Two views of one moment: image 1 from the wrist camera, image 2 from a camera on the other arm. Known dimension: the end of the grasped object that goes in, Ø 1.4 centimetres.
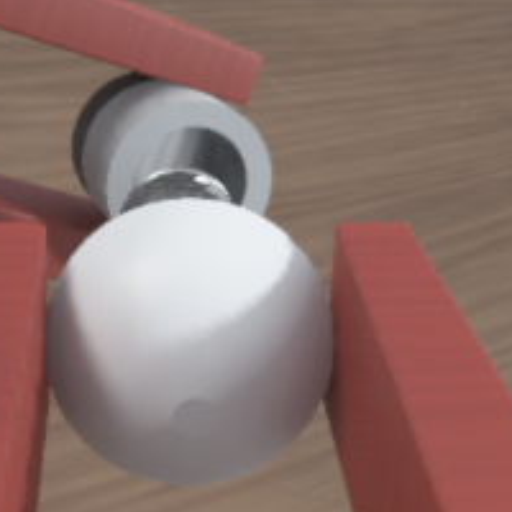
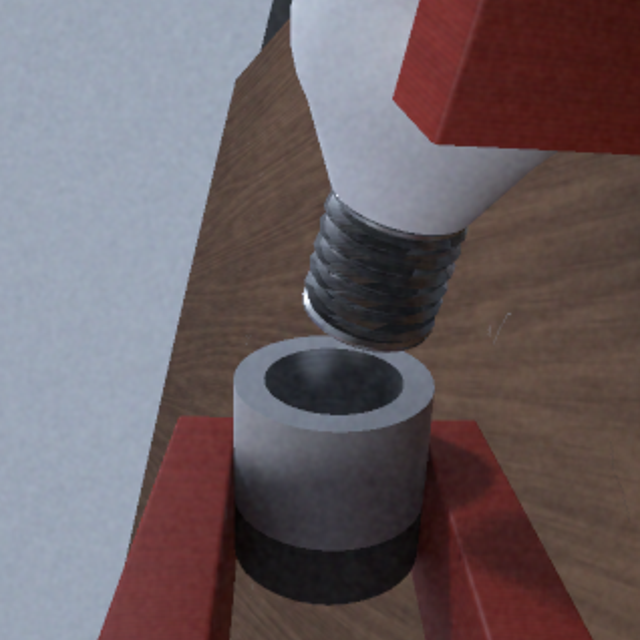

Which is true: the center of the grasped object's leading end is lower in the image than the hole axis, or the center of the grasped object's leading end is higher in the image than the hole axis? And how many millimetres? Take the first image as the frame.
Lower, 1.3 mm
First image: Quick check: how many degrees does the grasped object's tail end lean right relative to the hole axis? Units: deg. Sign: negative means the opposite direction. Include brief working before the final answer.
Leading end at (178,218)
30 mm back along its center line: (188,338)
If it were straight, that would be at (262,303)
The difference has a component of 70.5 px left
At about 9.87 px/mm, that's 70.5 / 9.87 = 7.1 mm
Its tail end leans asin(7.1 / 30) = 14° that way, so its leading end points right
Final answer: -14
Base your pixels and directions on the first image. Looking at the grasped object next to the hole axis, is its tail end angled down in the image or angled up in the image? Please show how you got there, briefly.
Leading end at (178,218)
30 mm back along its center line: (188,338)
If it were straight, that would be at (262,303)
The difference has a component of 30.9 px down in the image
At about 9.52 px/mm, that's 30.9 / 9.52 = 3.2 mm
Its tail end leans asin(3.2 / 30) = 6° that way, so its leading end points up in the image
Final answer: Down
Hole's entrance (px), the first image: (190,184)
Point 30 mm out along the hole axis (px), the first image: (271,256)
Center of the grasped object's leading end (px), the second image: (366,313)
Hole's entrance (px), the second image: (334,379)
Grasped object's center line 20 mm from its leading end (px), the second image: (419,138)
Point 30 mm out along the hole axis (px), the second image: (345,107)
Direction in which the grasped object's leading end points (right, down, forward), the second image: [-0.20, 0.82, 0.53]
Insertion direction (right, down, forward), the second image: [-0.02, 0.93, 0.37]
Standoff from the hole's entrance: 9.7 mm
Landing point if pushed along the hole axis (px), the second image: (361,396)
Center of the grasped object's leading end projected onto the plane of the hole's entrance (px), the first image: (156,197)
